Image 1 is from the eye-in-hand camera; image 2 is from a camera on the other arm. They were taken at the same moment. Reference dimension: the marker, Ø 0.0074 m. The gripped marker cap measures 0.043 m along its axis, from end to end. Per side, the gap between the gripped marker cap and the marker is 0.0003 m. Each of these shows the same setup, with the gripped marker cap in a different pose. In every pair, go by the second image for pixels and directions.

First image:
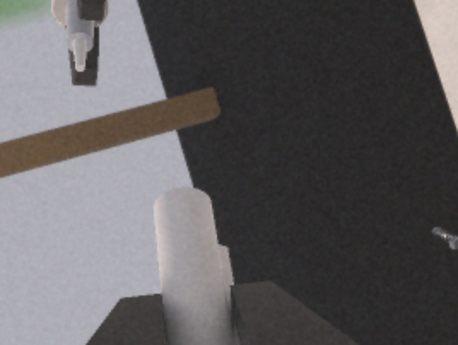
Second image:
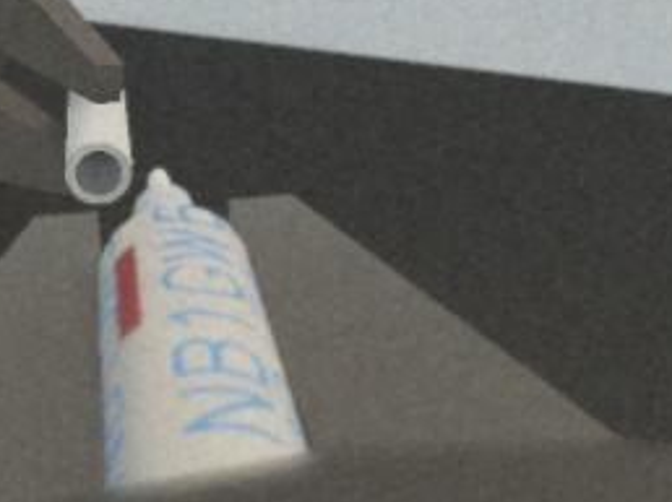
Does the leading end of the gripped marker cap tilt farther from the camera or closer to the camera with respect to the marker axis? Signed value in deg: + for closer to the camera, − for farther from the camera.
+0.1
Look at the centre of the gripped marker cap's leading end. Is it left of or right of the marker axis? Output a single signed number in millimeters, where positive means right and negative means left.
-8.3
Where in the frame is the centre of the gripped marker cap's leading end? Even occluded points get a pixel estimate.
[98, 173]
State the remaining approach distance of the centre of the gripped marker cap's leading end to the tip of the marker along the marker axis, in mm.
49.9 mm

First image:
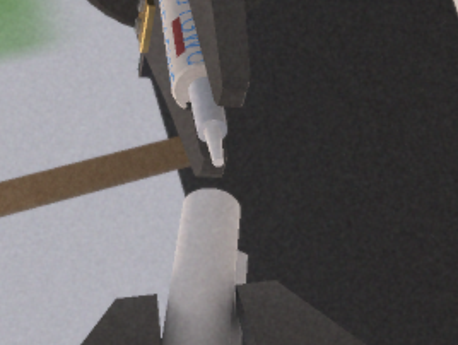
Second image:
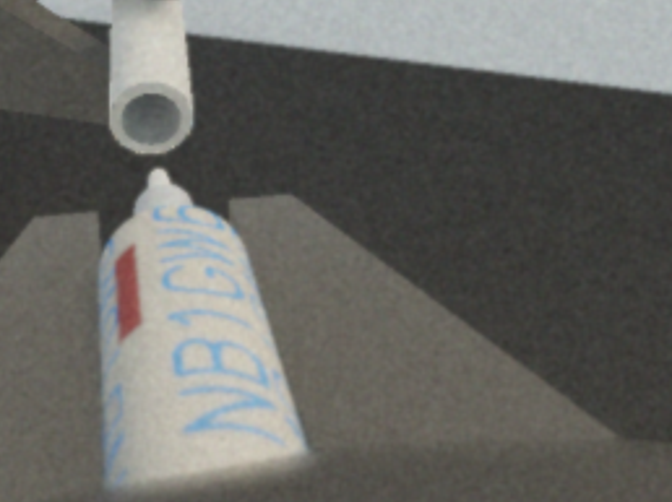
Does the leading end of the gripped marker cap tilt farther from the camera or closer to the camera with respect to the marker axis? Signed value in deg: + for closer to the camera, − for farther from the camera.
-11.7
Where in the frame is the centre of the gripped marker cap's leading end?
[151, 119]
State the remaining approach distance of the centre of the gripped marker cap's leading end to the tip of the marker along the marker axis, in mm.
12.7 mm

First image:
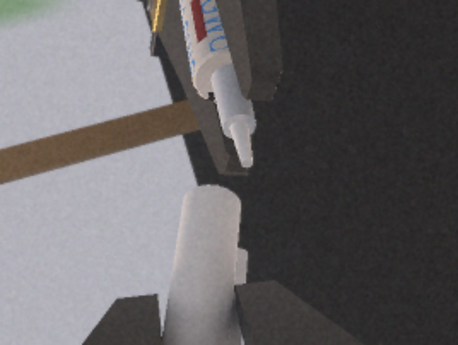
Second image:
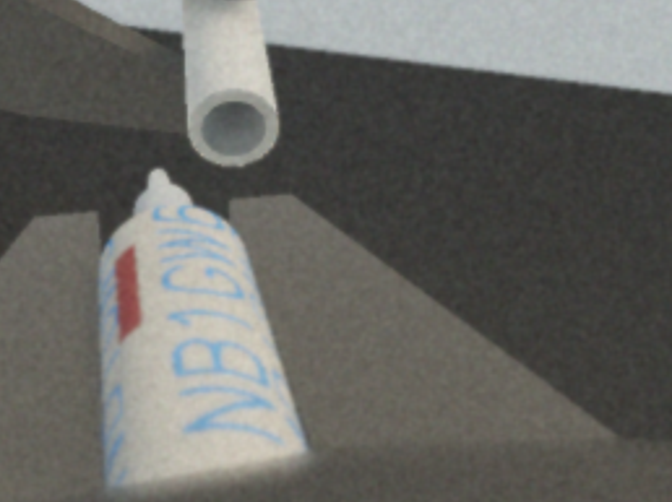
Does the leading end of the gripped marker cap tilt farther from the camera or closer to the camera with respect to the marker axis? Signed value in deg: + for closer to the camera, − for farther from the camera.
-11.2
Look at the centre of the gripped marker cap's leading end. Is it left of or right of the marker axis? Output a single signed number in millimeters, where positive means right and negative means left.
+10.5
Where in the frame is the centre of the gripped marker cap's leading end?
[233, 128]
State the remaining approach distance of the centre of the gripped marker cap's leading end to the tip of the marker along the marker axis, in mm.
1.3 mm

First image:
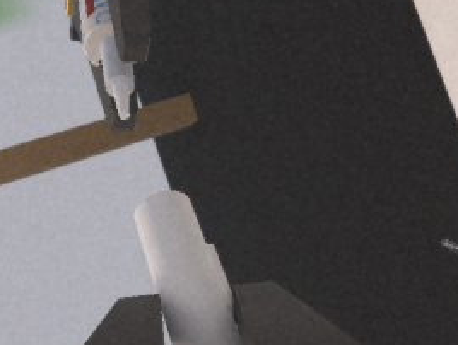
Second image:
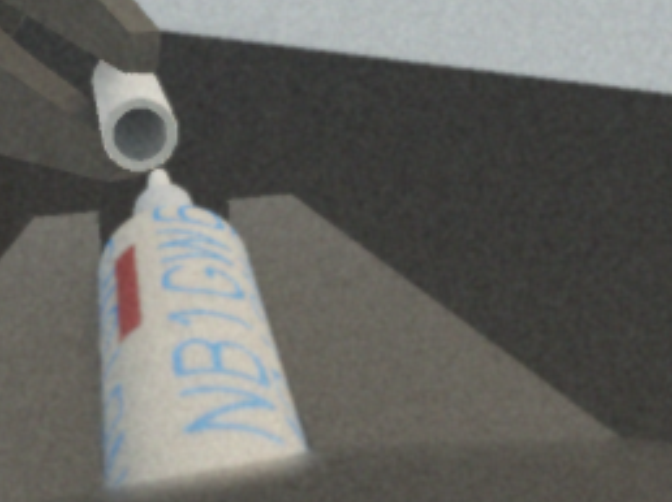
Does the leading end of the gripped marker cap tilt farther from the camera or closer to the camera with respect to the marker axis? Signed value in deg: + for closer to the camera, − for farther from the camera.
+6.3
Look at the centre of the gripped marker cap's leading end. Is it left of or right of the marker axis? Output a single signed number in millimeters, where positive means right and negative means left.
-1.5
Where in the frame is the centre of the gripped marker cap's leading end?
[140, 134]
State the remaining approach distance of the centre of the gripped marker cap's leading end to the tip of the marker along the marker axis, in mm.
28.3 mm
